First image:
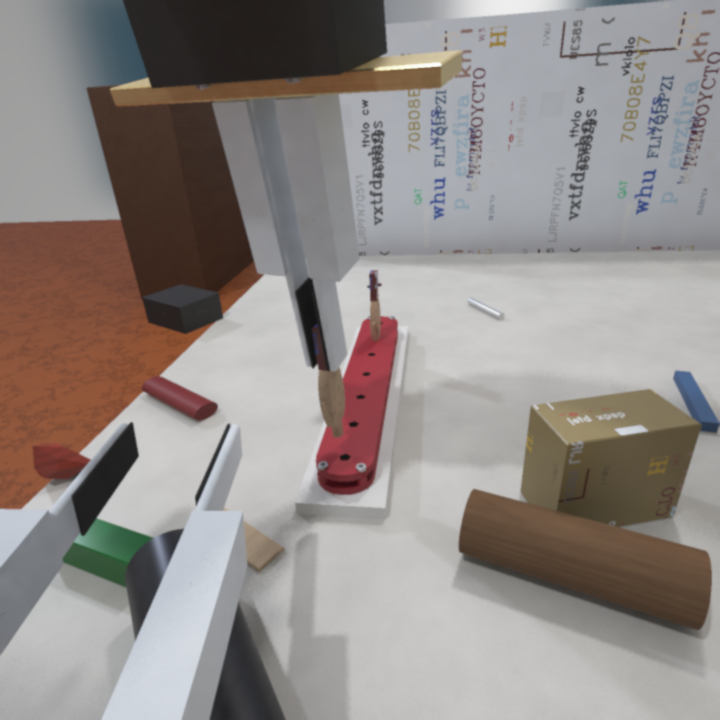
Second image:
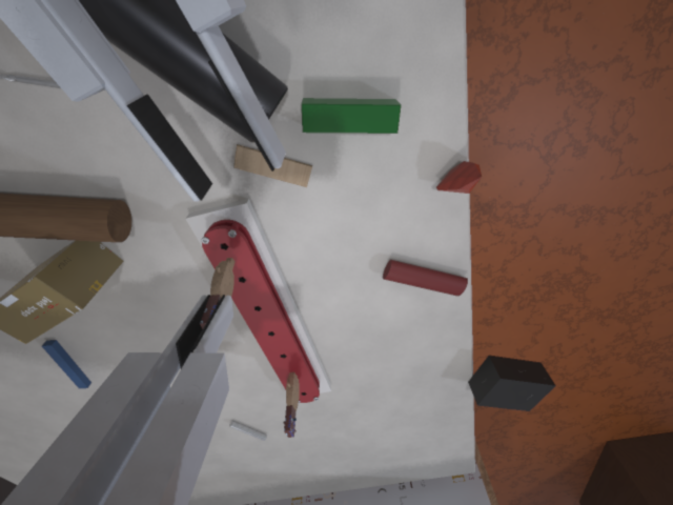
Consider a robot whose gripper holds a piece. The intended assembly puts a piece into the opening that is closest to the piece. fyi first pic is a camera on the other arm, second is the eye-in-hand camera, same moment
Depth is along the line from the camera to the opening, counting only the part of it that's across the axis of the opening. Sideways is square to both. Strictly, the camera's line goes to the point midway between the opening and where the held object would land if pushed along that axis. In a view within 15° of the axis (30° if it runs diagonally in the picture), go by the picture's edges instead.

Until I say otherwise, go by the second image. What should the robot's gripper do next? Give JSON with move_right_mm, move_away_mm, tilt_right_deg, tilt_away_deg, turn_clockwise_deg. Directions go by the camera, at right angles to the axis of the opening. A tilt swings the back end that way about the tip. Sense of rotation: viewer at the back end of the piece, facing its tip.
{"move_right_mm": -7.1, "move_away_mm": -1.8, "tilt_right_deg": -3, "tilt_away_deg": 2, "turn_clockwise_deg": -10}
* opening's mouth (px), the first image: (345, 457)
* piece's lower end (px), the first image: (338, 434)
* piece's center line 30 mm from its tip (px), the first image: (330, 383)
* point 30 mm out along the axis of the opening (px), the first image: (341, 407)
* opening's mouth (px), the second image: (224, 246)
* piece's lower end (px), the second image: (230, 260)
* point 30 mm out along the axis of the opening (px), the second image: (211, 274)
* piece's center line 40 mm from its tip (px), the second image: (217, 302)
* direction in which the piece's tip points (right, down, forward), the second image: [-0.08, -0.56, 0.82]
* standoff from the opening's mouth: 9.3 mm
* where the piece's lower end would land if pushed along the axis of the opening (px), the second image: (233, 252)
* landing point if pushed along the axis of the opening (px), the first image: (339, 449)

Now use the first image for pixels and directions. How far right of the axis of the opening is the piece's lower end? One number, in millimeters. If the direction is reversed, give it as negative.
-2.6

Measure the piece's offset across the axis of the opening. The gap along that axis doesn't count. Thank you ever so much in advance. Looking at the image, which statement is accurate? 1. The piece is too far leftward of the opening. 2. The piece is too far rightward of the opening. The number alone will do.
1

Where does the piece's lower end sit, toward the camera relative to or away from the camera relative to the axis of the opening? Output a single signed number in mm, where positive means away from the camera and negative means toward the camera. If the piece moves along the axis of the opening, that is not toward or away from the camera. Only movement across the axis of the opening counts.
6.9

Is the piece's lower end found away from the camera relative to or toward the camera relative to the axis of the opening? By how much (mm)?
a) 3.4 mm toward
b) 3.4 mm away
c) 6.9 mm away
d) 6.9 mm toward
c
